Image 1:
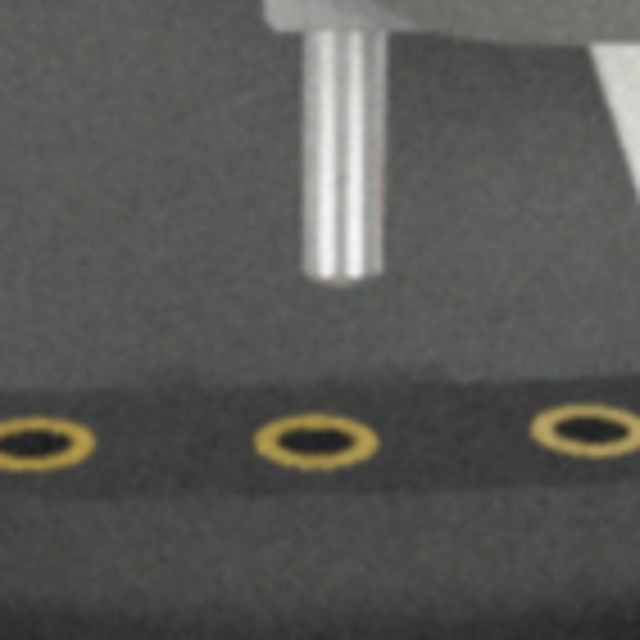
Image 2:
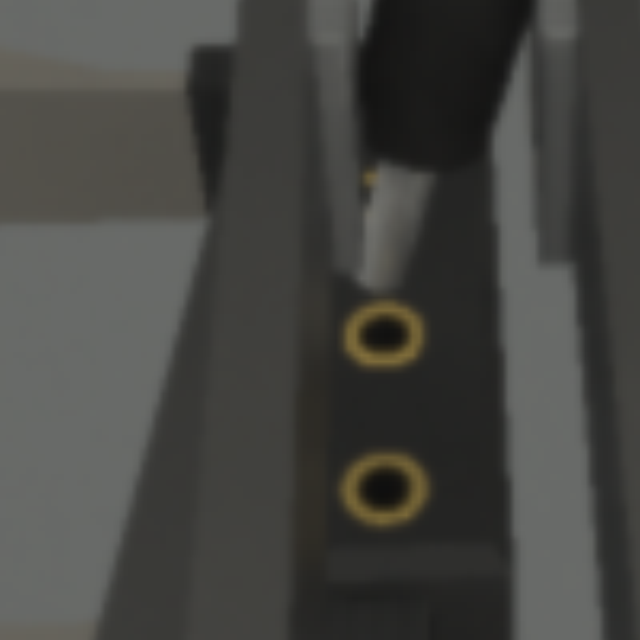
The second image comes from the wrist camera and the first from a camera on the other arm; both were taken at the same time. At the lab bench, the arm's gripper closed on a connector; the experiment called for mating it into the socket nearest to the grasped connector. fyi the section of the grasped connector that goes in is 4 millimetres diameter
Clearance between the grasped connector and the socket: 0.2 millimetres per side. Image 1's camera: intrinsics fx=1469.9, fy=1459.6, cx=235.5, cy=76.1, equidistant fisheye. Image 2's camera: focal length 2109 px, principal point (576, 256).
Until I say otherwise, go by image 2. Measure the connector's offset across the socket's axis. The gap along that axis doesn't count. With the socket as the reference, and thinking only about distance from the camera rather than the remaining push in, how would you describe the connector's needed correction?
Further from the camera
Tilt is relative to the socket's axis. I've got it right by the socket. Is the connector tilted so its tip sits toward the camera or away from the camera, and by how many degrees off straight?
Tip away from the camera, 1.7°
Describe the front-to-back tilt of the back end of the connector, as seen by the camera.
Leaning toward the camera
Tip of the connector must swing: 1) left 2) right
2
